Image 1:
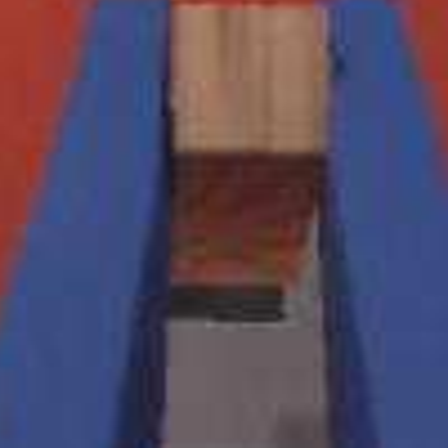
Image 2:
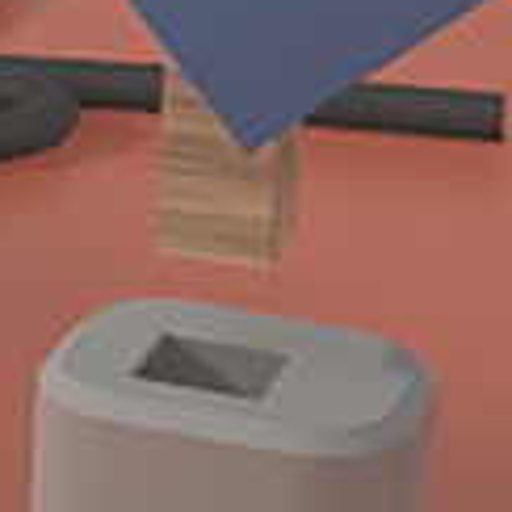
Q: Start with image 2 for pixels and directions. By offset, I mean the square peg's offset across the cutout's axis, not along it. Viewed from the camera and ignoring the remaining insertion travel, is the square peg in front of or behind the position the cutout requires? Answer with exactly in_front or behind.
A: behind
